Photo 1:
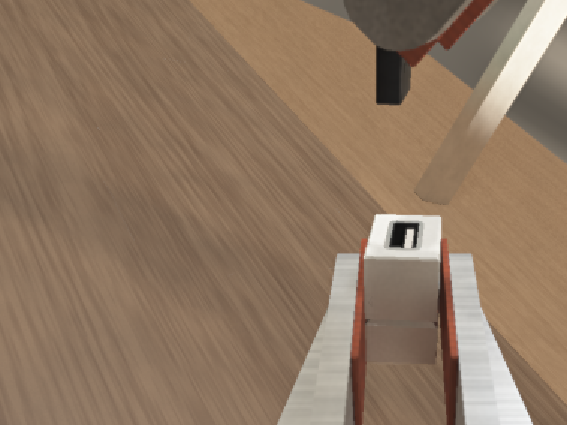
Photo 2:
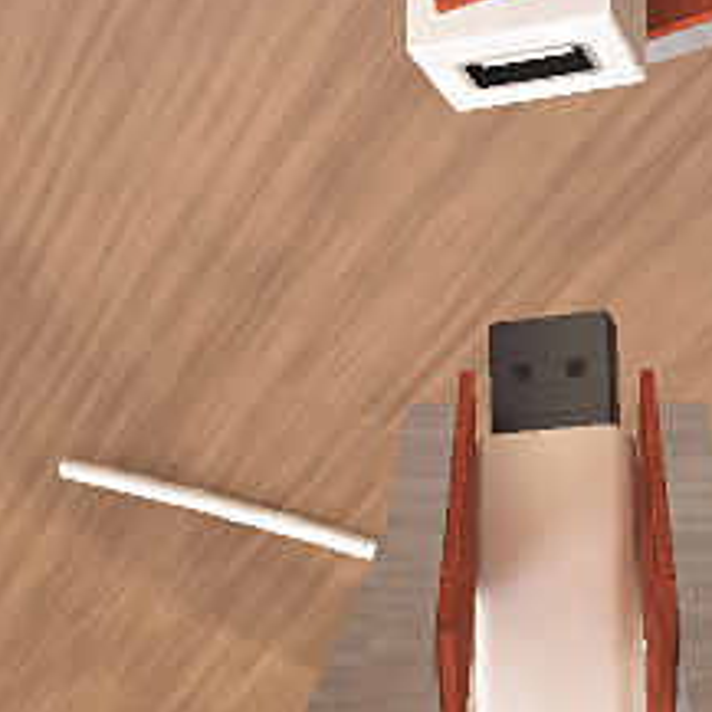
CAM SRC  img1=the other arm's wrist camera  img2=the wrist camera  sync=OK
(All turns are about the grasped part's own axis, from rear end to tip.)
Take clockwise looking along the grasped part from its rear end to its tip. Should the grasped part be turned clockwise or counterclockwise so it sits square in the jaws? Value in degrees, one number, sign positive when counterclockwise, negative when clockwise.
-13

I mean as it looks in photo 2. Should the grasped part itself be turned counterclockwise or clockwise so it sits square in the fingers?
Clockwise

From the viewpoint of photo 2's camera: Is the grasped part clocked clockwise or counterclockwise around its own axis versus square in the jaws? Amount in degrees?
13 degrees counterclockwise

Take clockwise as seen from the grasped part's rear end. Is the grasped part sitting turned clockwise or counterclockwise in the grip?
Counterclockwise
